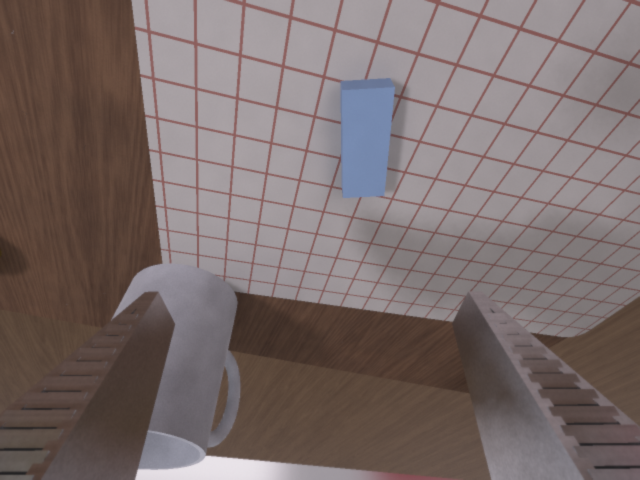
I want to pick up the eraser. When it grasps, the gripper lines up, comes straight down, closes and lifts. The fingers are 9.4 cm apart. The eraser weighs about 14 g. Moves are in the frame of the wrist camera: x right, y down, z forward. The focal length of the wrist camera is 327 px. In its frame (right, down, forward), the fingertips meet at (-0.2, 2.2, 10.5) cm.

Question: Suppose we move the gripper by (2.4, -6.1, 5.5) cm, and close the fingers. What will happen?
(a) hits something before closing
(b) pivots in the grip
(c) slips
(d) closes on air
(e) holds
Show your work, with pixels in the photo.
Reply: Open fingertips: (268, 160) and (460, 161)
Their height above the table: 2.3 cm
Way in: clear.
Between the pads: nothing. They close 1.0 cm short of it.
Answer: d

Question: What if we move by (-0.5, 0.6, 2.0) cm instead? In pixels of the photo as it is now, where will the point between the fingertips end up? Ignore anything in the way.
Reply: (303, 313)

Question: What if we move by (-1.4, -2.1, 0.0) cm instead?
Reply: (269, 243)

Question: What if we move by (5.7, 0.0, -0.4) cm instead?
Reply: (499, 311)

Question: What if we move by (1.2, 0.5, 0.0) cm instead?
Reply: (352, 324)

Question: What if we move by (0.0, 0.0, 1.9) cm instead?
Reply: (315, 297)

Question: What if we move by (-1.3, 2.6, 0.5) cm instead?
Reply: (276, 381)

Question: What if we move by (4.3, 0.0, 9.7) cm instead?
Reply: (386, 275)
